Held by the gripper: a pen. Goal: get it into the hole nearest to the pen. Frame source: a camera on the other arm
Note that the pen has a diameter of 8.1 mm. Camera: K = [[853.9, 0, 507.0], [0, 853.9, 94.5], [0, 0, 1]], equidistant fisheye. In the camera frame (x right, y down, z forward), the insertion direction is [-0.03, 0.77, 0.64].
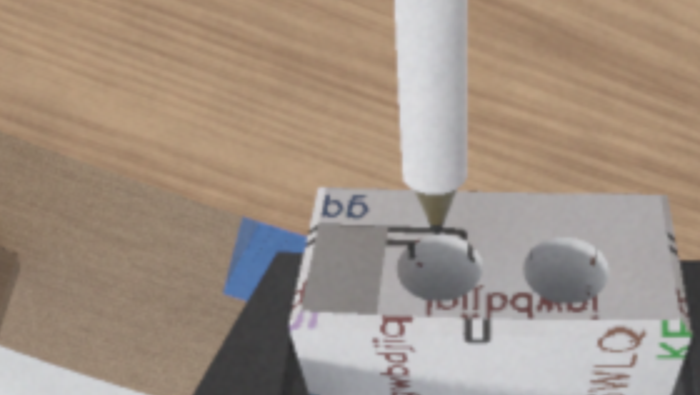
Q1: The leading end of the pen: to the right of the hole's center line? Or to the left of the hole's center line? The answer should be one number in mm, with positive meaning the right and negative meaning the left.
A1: -0.1
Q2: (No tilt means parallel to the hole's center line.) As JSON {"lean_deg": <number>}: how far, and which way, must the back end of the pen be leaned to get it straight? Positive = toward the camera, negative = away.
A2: {"lean_deg": 8}
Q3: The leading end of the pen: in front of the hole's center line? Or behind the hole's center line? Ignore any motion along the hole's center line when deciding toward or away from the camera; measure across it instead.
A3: behind
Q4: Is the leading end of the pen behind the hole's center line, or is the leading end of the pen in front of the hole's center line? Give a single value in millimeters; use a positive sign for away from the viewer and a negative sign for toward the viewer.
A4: 2.1
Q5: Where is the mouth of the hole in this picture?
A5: (439, 267)
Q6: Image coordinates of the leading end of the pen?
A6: (437, 233)
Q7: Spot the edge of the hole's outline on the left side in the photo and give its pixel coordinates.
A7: (396, 269)
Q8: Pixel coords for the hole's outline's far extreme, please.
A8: (437, 235)
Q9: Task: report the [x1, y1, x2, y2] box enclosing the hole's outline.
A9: [396, 235, 482, 301]
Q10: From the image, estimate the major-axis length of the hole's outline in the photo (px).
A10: 86 px
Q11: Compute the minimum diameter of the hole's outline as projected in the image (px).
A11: 66 px
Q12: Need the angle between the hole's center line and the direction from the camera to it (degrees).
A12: 39°
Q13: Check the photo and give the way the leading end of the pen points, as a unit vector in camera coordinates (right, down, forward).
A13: [-0.02, 0.86, 0.52]
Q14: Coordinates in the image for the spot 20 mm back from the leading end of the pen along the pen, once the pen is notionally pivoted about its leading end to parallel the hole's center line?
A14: (431, 120)
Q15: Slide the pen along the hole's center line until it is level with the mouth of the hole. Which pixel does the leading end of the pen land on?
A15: (438, 255)
